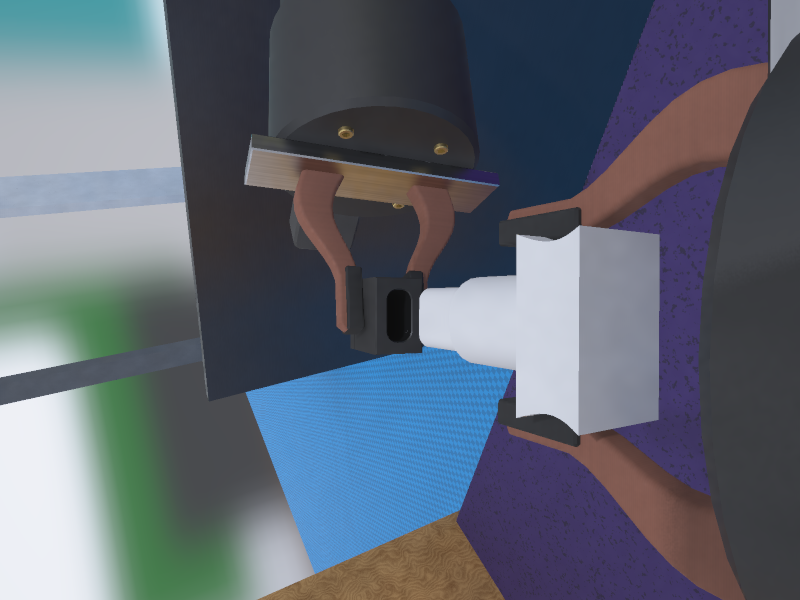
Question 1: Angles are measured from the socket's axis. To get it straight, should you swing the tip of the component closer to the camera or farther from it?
farther
